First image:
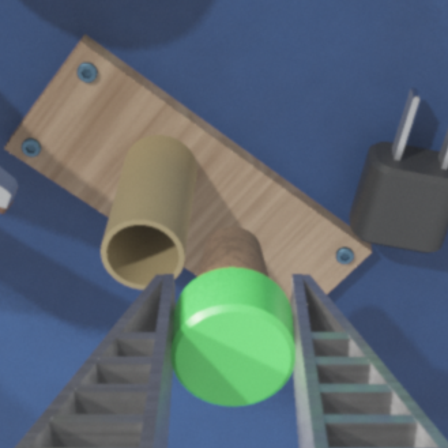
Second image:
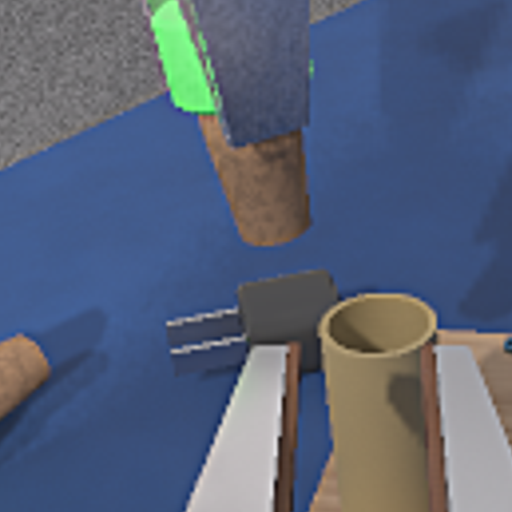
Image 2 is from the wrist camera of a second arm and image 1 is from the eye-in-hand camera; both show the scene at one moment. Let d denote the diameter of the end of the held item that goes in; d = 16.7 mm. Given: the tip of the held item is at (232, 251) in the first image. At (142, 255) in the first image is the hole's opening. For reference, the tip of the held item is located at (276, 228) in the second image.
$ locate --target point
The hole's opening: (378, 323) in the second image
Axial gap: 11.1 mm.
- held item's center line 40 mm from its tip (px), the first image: (233, 356)
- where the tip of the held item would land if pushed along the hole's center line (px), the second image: (283, 281)
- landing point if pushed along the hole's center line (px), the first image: (234, 225)
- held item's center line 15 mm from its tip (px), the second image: (258, 151)
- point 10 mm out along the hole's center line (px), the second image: (373, 272)
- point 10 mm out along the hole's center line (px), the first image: (137, 279)

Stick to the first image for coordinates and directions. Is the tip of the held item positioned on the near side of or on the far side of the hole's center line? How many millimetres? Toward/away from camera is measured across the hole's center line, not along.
near side, 11.9 mm

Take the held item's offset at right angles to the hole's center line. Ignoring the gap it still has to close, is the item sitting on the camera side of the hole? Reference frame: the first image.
Yes

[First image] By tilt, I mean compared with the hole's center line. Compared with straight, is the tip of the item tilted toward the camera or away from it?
The tip is tilted 5° away from the camera.

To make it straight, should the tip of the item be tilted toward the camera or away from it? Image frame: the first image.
The tip should be tilted 5° toward the camera.

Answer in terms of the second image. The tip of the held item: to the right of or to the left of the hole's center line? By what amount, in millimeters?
left, 15.7 mm

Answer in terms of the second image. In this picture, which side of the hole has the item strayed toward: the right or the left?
It has strayed toward the left.
